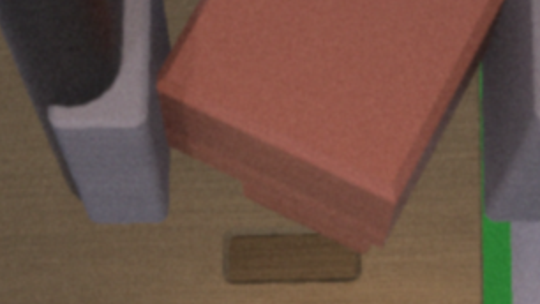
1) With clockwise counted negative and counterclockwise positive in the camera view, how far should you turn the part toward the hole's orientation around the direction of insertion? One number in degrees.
+27°
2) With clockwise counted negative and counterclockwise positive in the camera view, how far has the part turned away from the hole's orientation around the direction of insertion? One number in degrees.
-27°
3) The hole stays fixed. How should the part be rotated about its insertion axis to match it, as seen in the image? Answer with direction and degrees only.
counterclockwise 27 degrees
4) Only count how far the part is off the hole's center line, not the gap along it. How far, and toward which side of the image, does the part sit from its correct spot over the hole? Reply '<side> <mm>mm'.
right 4.2mm
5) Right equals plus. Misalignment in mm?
4.2 mm
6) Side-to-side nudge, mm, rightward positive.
-4.2 mm
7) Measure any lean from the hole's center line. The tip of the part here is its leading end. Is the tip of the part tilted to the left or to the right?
The tip is tilted to the left.
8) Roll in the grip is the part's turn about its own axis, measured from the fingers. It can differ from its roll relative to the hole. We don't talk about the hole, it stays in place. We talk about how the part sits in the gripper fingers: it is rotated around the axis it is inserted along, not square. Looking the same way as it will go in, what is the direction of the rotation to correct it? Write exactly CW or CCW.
CCW
